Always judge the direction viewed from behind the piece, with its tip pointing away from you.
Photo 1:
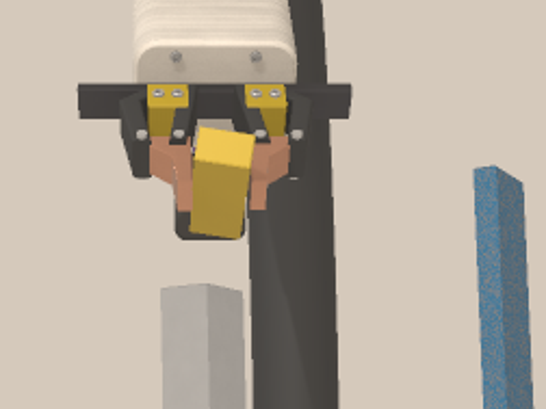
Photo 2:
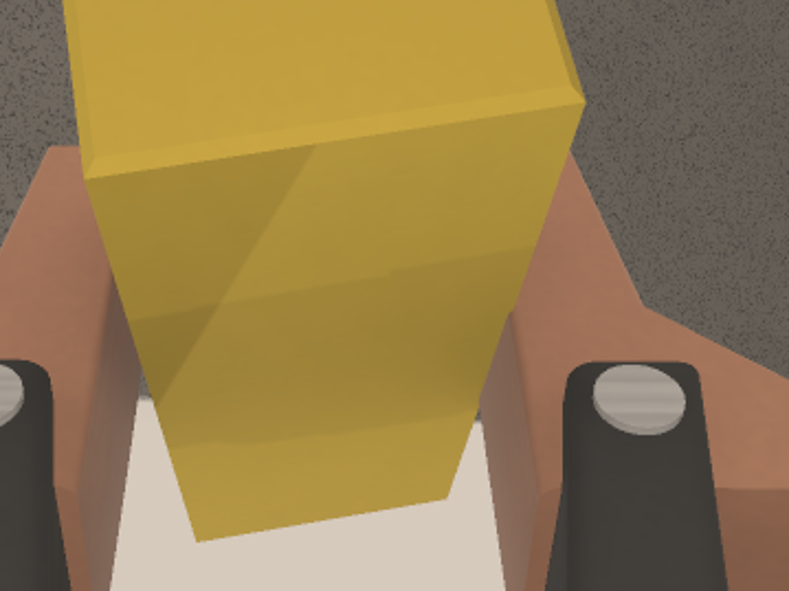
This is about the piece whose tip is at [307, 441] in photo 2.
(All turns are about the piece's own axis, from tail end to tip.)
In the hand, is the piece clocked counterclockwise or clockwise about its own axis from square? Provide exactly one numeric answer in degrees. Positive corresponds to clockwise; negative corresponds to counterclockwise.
-10
